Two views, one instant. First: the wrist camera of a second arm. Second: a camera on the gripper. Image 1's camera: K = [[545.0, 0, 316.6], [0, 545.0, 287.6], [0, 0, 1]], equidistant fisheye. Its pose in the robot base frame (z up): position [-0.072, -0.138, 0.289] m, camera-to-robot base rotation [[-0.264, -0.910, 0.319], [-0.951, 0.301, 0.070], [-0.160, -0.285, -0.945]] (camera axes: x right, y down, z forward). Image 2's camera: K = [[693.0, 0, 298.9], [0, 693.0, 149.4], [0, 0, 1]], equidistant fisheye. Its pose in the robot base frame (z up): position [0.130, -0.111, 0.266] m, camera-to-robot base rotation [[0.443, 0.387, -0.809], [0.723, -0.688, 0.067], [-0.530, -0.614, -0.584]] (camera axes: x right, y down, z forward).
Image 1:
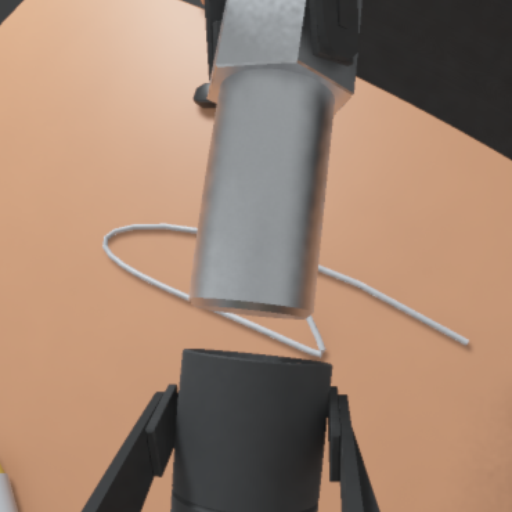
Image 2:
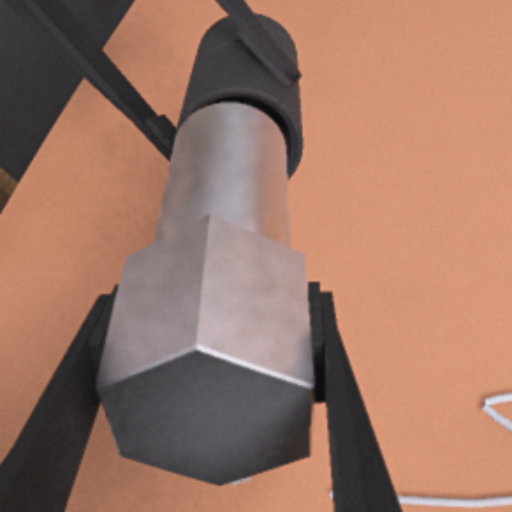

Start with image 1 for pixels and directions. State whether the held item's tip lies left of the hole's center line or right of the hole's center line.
left
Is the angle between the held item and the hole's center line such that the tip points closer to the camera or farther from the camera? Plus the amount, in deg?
1° closer
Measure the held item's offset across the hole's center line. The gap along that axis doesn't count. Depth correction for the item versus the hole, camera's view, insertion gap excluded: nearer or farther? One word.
farther
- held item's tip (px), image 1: (250,313)
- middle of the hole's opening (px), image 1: (257,356)
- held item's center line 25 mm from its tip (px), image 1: (261,213)
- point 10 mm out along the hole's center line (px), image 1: (261,317)
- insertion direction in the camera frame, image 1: [-0.10, 0.99, -0.09]
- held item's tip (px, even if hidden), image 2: (230,149)
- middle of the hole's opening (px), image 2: (238,146)
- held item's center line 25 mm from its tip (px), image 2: (225,202)
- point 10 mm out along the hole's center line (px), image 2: (236,164)
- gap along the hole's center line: 10.5 mm
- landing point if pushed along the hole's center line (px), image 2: (232,131)
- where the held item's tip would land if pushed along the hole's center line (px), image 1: (245,356)
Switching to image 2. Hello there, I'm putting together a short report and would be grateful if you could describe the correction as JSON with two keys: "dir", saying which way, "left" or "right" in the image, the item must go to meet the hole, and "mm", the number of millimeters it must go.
{"dir": "right", "mm": 2.3}
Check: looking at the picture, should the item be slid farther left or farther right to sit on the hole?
Farther right
